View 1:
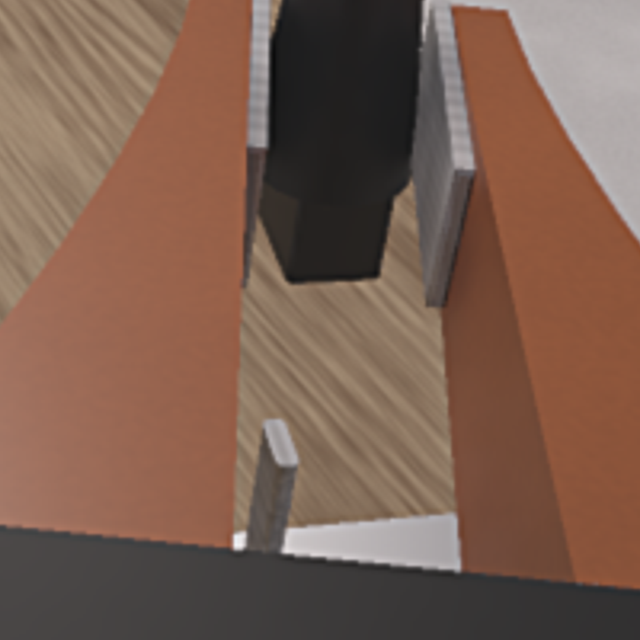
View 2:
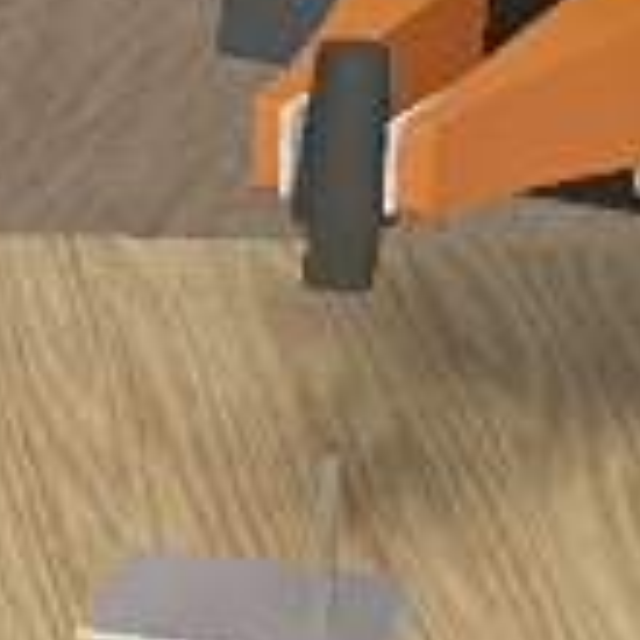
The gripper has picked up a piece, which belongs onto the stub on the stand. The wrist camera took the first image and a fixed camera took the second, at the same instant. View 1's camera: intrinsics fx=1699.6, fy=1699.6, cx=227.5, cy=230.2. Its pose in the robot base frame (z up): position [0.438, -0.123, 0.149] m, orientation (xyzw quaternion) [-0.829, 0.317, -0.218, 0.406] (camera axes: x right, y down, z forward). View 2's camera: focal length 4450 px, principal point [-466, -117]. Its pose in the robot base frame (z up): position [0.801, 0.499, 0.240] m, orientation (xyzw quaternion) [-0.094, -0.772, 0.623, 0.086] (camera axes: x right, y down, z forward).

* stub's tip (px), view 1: [280, 442]
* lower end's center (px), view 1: [314, 240]
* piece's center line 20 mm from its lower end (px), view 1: [345, 51]
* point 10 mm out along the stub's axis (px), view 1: [293, 366]
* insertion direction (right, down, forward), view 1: [-0.10, 0.81, 0.57]
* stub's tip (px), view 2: [331, 449]
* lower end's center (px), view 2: [340, 278]
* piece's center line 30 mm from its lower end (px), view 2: [351, 69]
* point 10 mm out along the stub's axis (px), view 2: [335, 381]
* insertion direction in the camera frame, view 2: [-0.02, 0.98, 0.21]
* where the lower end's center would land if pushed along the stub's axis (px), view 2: [331, 449]
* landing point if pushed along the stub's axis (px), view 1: [281, 440]
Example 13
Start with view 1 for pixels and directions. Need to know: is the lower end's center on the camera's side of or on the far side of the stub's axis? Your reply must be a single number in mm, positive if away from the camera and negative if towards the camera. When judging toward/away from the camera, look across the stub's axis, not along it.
0
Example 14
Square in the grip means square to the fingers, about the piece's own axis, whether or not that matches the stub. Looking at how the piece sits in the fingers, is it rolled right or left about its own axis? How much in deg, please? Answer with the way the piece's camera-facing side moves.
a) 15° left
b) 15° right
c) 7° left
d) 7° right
b
